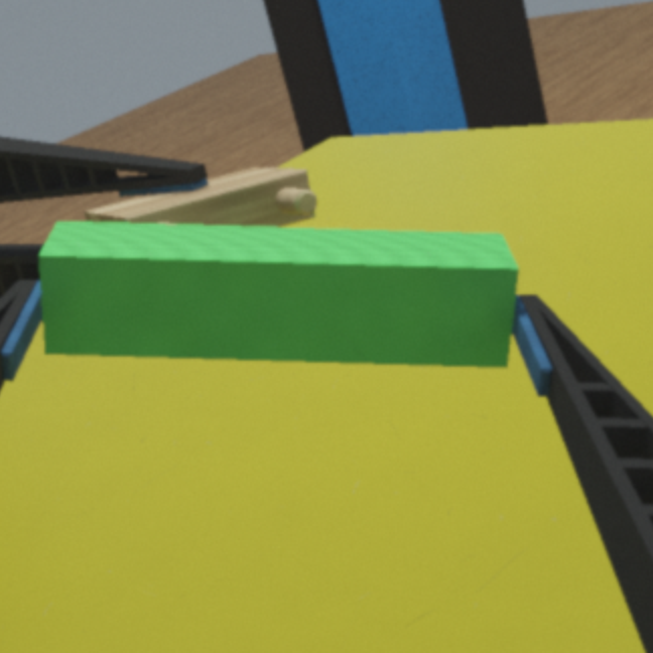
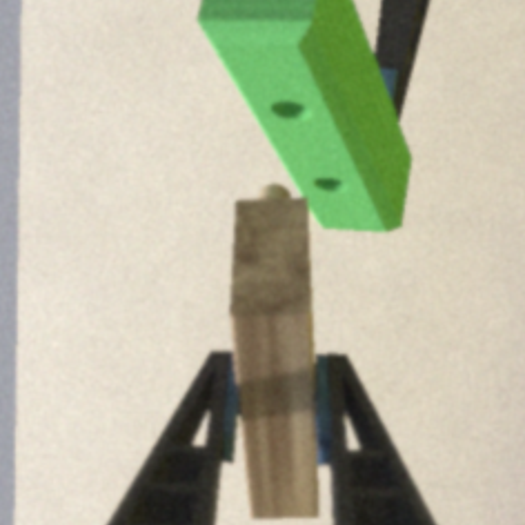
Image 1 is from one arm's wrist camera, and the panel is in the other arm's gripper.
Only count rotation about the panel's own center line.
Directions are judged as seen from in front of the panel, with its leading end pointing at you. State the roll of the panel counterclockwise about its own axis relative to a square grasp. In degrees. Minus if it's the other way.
-4
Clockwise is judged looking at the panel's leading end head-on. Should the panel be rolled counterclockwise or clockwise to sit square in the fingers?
Counterclockwise
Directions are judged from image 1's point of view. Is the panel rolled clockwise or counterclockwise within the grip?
Clockwise
